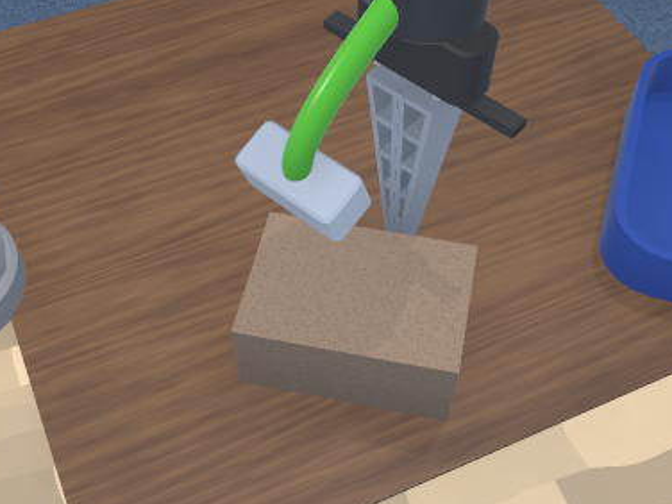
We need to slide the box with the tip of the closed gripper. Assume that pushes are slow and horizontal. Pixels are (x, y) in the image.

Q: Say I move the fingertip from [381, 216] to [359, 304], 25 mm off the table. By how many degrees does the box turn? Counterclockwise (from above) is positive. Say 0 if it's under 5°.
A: 0

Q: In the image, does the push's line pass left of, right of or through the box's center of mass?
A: Through it

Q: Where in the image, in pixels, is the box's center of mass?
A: [357, 314]
